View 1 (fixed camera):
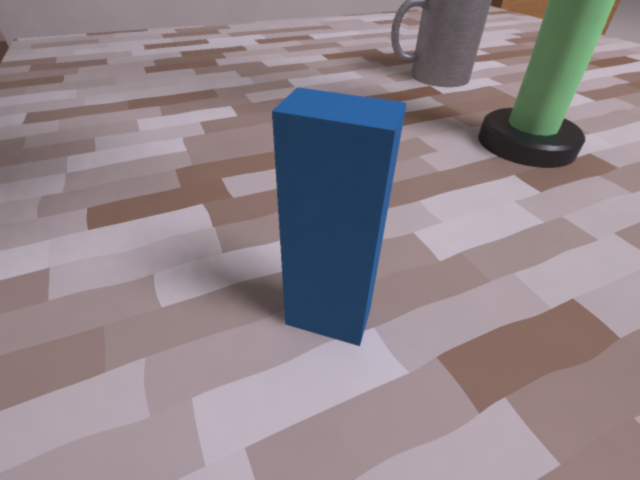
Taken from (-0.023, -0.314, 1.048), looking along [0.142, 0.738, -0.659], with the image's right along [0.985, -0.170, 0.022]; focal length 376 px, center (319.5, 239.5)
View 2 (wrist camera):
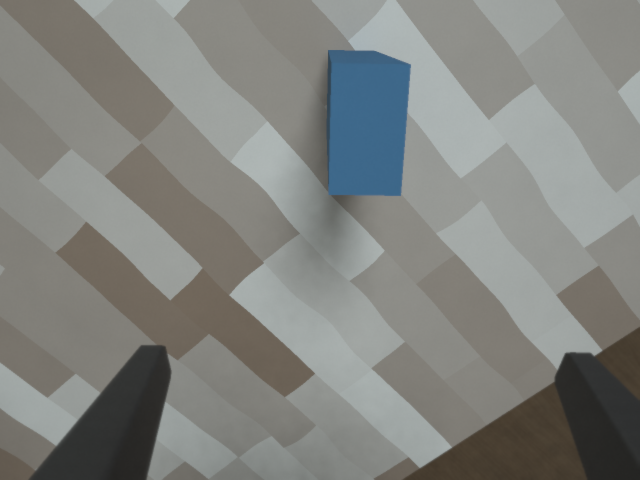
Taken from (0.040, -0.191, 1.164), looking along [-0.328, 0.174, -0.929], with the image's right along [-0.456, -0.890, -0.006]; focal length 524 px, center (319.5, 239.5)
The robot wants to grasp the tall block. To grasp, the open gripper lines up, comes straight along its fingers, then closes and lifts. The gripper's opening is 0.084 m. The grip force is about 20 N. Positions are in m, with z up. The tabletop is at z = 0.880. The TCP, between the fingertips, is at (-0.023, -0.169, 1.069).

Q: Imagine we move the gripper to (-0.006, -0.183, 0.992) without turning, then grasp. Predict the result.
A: It's held firmly, and lifts cleanly.
